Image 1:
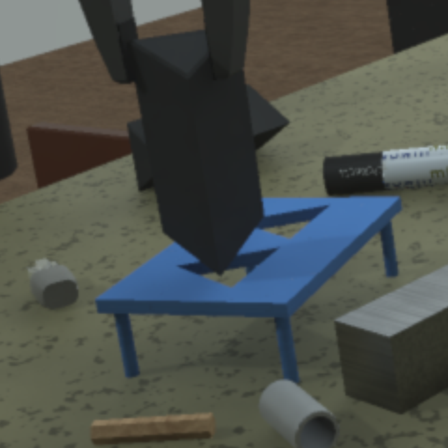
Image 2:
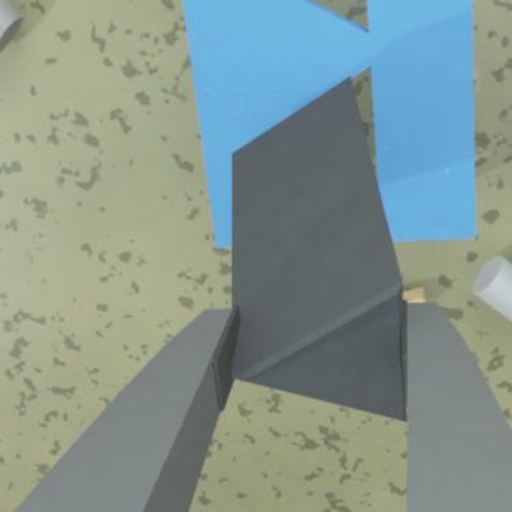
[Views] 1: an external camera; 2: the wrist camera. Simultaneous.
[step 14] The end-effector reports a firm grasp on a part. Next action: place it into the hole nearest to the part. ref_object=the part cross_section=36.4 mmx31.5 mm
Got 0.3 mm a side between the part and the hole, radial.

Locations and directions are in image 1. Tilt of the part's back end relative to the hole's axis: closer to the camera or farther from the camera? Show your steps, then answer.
If it were straight, the part would be seen about 72° from end-on
It's seen about 55° from end-on
Its back end leans 72 - 55 = 17° closer to the camera, so its leading end points farther from the camera
Final answer: Closer
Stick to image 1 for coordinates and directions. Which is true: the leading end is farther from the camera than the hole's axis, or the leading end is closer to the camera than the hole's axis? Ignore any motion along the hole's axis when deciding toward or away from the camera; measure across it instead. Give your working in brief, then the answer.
Image 1: leading end at (216, 243), hole at (229, 266)
Image 2: leading end at (313, 142), hole at (334, 138)
Let g be the gap along the axis, d the offset away from image 1's camera, and s the offset to the right in image 1
s ≈ -3.1 mm
In image 1 it looks 8.7 mm out along the axis: 0.94 g + 0.33 d = 8.7
In image 2 it looks -4.8 mm across the axis (right is positive): -0.77 d + 0.64 s = -4.8
Solving: g = 8.0 mm, d = 3.7 mm
Final answer: Farther
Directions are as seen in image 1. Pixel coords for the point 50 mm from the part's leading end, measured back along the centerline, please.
(196, 121)
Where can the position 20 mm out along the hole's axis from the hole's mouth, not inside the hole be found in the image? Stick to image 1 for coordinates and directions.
(220, 212)
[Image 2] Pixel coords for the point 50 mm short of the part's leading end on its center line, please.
(332, 266)
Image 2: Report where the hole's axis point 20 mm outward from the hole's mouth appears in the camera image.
(327, 162)
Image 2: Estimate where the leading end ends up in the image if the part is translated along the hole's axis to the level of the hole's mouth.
(316, 133)
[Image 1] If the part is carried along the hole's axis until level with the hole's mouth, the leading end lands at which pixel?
(220, 264)
